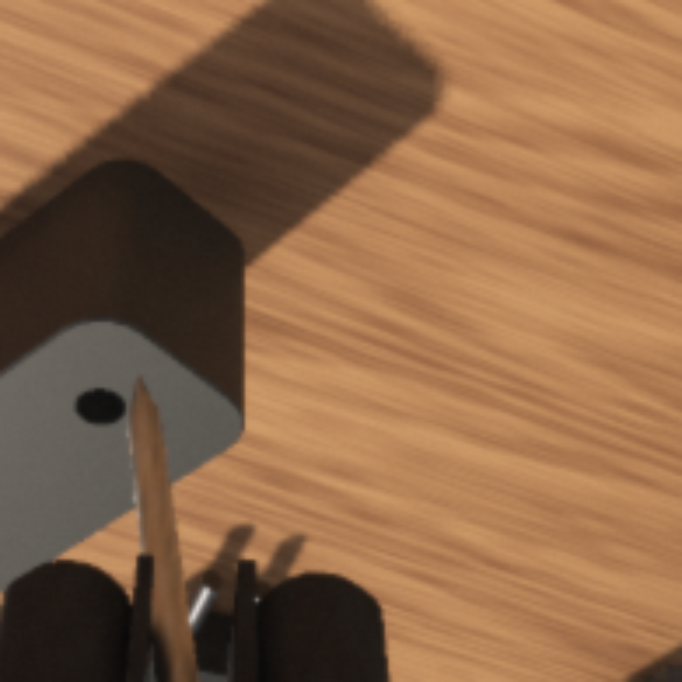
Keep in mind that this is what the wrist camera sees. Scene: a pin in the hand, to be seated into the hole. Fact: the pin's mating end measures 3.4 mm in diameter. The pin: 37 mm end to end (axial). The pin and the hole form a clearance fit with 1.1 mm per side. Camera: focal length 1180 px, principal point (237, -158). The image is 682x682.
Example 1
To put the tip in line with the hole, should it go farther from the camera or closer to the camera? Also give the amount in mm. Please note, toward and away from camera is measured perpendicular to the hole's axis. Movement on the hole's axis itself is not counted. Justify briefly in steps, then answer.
Tip at (138, 378), hole at (100, 407)
Gap along the axis ≈ 4.0 mm
Pushed straight in, it lands at (142, 345)
Its miss has a component of 64.9 px closer to the camera
Scale that way ≈ 6.63 px/mm
Offset = 64.9 / 6.63 = 9.8 mm
Answer: farther, 9.8 mm
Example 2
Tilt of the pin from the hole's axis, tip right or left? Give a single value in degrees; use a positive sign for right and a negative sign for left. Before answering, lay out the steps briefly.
Tip at (138, 378)
20 mm back along its center line: (162, 562)
If it were straight, that would be at (119, 572)
The difference has a component of 40.7 px right
At about 11.57 px/mm, that's 40.7 / 11.57 = 3.5 mm
Its rear end leans asin(3.5 / 20) = 10° that way, so its tip points left
Answer: -10
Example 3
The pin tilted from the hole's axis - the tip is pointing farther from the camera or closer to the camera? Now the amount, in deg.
farther, 4°
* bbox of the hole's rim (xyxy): [74, 388, 126, 425]
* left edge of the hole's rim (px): (74, 404)
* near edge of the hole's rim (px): (102, 388)
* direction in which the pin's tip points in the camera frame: [-0.18, -0.38, 0.91]
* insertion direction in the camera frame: [0.01, -0.43, 0.90]
